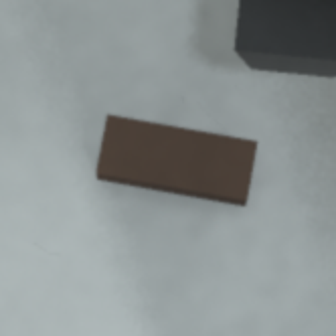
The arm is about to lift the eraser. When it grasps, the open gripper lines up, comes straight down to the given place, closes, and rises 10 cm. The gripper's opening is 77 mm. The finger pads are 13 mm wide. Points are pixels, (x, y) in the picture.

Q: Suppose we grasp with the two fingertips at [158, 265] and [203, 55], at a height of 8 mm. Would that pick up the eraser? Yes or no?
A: Yes
